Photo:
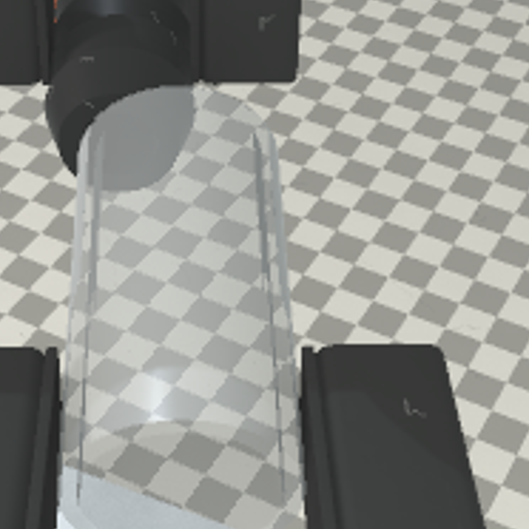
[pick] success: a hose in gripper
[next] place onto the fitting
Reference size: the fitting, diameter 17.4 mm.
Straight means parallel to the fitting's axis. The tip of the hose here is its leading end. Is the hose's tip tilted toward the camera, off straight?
Yes.

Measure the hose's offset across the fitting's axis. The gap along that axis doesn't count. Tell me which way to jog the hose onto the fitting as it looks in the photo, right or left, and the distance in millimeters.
Left, 7 millimeters

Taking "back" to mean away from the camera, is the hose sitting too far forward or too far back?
too far forward

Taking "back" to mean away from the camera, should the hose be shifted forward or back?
back
